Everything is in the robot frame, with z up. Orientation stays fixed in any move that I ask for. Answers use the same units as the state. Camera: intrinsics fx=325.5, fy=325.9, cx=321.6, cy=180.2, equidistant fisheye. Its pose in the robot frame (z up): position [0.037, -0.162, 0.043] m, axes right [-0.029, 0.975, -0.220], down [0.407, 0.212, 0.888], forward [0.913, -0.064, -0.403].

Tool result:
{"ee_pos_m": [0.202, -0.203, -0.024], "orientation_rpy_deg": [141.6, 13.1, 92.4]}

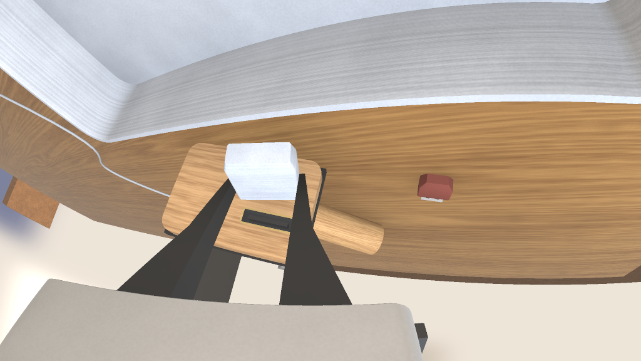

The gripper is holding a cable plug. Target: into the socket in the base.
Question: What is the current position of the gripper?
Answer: [0.202, -0.203, -0.024]

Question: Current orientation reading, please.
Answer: [141.6, 13.1, 92.4]

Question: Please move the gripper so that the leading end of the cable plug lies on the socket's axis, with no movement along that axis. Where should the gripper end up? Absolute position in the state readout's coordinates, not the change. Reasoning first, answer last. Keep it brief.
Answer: Now at [0.202, -0.203, -0.024]
Move by [0.000, 0.001, 0.016]
x: 0.202 + 0.000 = 0.202
y: -0.203 + 0.001 = -0.202
z: -0.024 + 0.016 = -0.008
Answer: [0.202, -0.202, -0.008]
